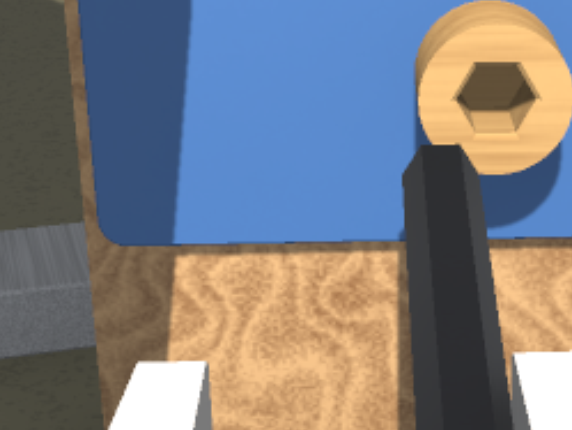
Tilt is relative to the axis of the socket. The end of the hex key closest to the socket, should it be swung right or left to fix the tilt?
It should be swung left.
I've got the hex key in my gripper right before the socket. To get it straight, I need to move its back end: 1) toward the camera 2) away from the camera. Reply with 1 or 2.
1
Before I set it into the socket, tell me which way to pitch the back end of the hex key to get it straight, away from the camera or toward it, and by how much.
Toward the camera by 9°
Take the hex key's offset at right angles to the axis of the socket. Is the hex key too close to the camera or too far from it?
Too far
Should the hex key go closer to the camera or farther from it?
Closer
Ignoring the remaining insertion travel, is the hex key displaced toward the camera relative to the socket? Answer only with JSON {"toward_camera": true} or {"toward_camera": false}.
{"toward_camera": false}
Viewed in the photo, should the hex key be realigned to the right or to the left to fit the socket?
Right
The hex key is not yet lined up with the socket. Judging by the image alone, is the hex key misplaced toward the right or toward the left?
Toward the left
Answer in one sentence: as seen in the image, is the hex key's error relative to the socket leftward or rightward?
Its error is leftward.
